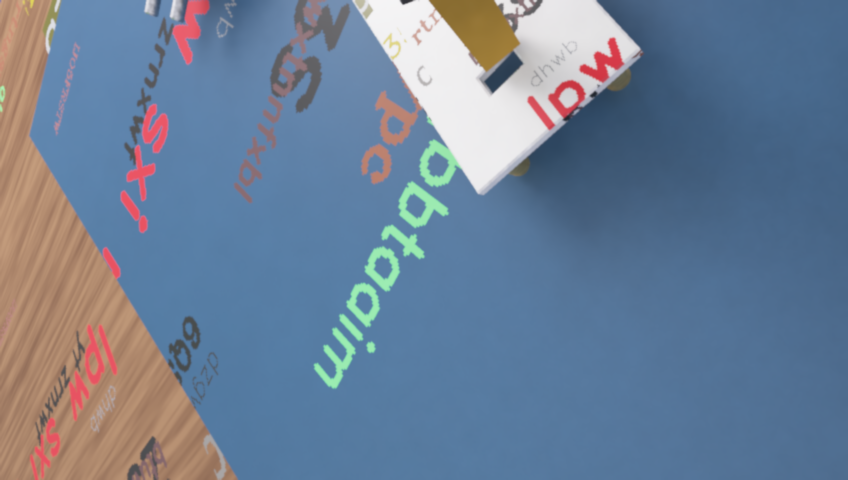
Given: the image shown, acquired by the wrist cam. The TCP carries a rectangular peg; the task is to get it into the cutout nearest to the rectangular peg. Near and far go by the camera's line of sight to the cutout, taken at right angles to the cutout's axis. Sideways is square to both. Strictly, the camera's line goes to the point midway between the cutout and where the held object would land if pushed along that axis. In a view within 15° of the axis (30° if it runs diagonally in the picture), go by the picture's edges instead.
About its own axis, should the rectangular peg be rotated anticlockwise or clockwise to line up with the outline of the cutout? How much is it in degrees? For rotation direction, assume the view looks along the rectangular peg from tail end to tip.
0 degrees
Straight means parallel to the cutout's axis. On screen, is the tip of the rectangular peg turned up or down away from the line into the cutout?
down
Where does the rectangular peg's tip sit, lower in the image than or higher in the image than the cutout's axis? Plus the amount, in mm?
Higher, 2.6 mm
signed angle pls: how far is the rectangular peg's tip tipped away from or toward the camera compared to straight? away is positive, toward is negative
+3°
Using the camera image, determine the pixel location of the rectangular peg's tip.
[497, 51]
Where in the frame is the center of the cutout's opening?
[499, 70]
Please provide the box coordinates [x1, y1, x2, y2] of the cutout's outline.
[477, 45, 522, 95]
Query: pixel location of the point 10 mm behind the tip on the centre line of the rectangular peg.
[478, 23]
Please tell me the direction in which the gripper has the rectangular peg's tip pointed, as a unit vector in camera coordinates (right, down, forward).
[0.45, 0.14, 0.88]
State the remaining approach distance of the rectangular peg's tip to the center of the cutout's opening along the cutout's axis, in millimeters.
1.9 mm
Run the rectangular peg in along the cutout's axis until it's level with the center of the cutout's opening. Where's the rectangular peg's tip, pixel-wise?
[502, 54]
